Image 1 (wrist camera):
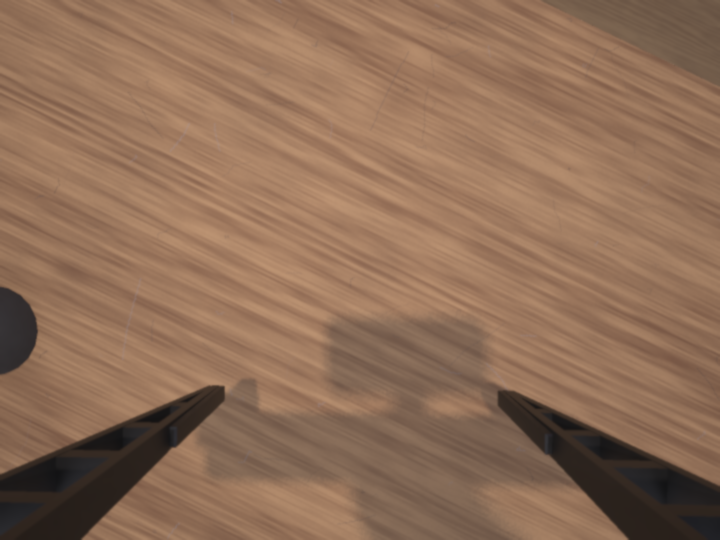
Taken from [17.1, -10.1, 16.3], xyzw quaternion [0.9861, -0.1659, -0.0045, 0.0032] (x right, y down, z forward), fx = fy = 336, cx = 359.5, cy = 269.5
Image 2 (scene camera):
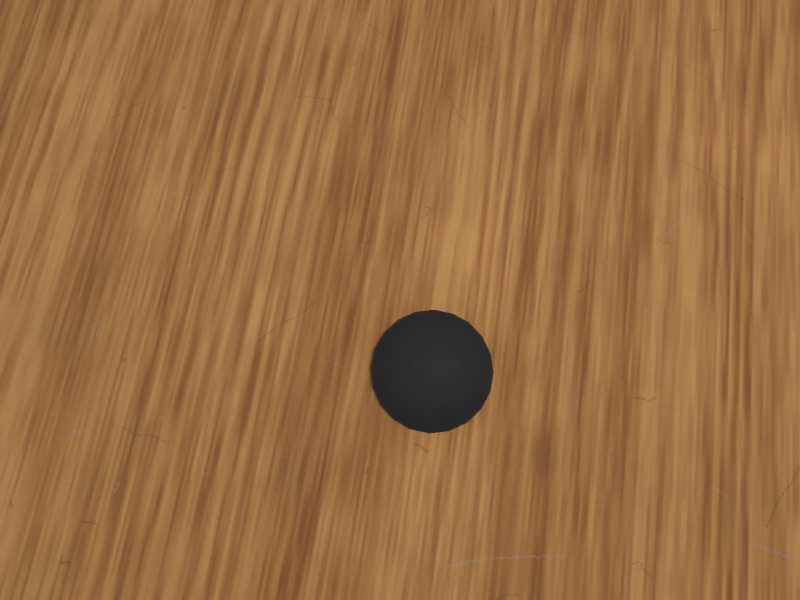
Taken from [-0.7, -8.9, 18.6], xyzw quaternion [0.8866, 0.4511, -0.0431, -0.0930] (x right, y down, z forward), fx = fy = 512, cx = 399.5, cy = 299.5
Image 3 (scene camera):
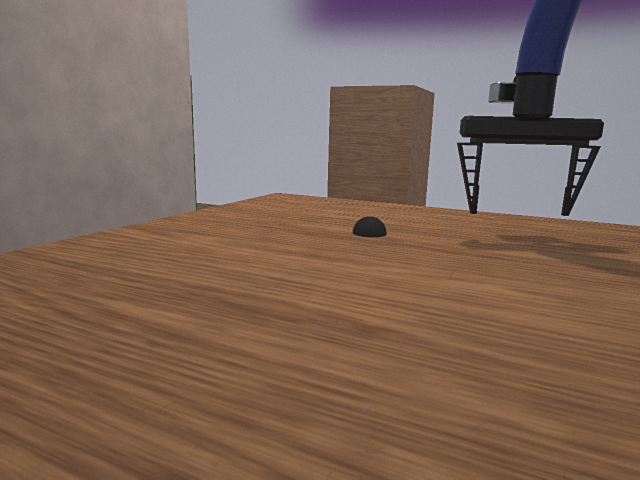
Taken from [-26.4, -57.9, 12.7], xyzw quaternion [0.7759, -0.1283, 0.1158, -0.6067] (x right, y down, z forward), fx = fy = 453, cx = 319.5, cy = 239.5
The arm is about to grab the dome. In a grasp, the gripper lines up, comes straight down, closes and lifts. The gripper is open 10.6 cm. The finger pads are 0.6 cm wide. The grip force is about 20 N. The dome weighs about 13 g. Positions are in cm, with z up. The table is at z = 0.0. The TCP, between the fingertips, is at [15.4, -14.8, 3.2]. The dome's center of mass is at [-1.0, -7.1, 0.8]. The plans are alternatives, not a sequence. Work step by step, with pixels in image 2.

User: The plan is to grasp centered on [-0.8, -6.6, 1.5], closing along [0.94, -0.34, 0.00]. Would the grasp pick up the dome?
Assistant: Open fingertips: [405, 217] and [500, 526]
Their height above the table: 1.5 cm
Way in: clear.
The fingers overlap it by 0.7 cm from their tips.
They meet a corner or a slope.
That's too steep for friction to hold.
Answer: No.

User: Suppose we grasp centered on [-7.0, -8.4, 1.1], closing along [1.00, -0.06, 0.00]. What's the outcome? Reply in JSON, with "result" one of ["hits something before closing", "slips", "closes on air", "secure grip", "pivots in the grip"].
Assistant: Open fingertips: [232, 138] and [382, 380]
Their height above the table: 1.1 cm
Way in: a finger hits the dome at [399, 390].
Answer: {"result": "hits something before closing"}
